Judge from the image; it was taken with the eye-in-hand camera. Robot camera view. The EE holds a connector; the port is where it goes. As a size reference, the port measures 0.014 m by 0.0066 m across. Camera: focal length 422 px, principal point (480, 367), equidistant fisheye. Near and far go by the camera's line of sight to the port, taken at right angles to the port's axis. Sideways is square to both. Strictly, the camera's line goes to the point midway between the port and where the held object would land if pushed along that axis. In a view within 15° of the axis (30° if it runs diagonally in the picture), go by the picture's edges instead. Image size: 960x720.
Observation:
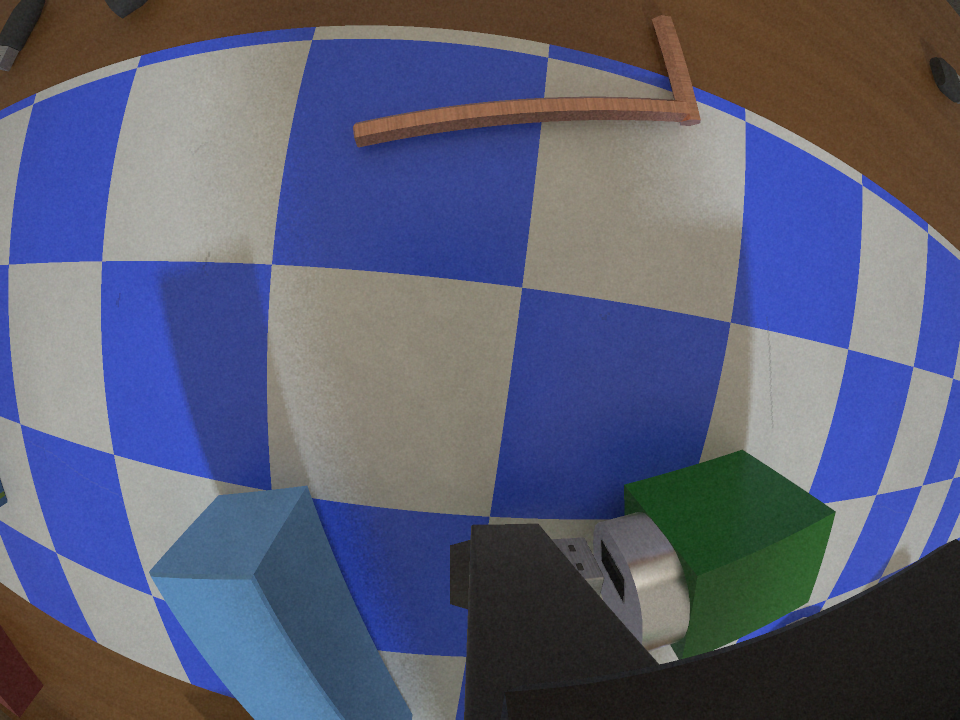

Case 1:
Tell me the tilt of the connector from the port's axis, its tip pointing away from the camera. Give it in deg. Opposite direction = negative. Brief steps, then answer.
If it were straight, the connector would be seen about 78° from end-on
It's seen about 71° from end-on
Its rear end leans 78 - 71 = 7° nearer to the camera, so its tip points further from the camera
So: 7
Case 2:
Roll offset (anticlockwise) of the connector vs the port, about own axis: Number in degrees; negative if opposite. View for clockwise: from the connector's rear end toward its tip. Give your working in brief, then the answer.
Across its tip, its midline runs from (589, 579) to (594, 555)
Matched to the port, that would run from (589, 579) to (594, 555)
So it's rolled about 0°
So: 0
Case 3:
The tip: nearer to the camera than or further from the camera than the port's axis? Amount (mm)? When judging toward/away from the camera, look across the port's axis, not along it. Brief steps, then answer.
Tip at (591, 568), port at (612, 569)
Gap along the axis ≈ 4.6 mm
Pushed straight in, it lands at (614, 562)
Its miss has a component of 3.7 px nearer to the camera
Scale that way ≈ 1.24 px/mm
Offset = 3.7 / 1.24 = 3.0 mm
So: 3.0 mm nearer
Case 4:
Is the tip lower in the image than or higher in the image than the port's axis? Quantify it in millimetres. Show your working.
Tip at (591, 568), port at (612, 569)
Gap along the axis ≈ 4.6 mm
Pushed straight in, it lands at (614, 562)
Its miss has a component of 6.9 px toward the top of the picture
Scale that way ≈ 4.81 px/mm
Offset = 6.9 / 4.81 = 1.4 mm
So: 1.4 mm higher
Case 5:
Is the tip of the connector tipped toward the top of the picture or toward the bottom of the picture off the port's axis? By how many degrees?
9° down
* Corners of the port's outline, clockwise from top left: (601, 538), (624, 579), (623, 602), (601, 561)
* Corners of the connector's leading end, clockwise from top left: (584, 536), (605, 577), (598, 602), (580, 559)
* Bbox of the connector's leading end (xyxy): [580, 536, 605, 602]
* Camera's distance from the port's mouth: 9.0 cm
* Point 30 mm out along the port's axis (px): (465, 601)
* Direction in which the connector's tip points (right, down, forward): [1.00, 0.02, 0.07]
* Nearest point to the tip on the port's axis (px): (590, 575)
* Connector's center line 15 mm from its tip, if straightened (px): (516, 585)
